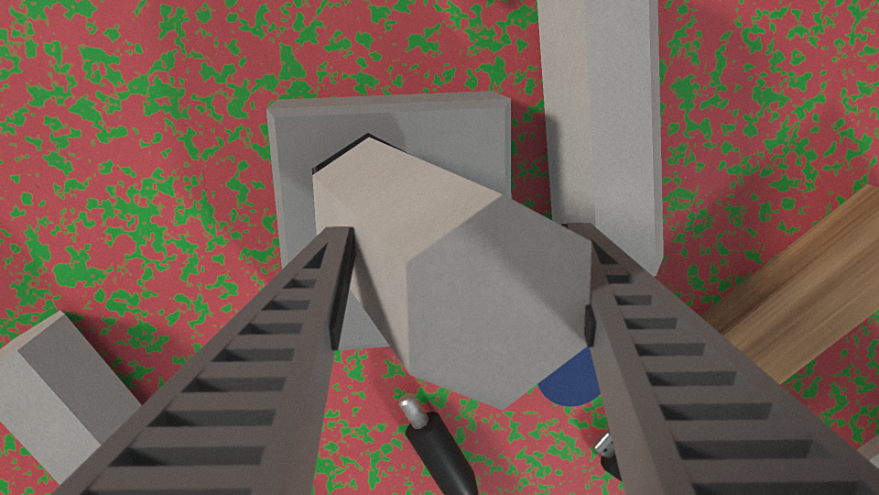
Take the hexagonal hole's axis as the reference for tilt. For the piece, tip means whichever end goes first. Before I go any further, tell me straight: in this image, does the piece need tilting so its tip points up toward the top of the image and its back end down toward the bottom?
Yes
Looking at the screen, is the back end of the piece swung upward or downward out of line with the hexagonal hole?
upward
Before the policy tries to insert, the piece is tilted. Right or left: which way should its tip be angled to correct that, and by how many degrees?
Right, 12 degrees
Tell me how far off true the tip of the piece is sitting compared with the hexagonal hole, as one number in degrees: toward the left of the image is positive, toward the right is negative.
12°
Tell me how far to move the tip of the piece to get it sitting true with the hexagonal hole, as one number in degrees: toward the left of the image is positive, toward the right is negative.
-12°
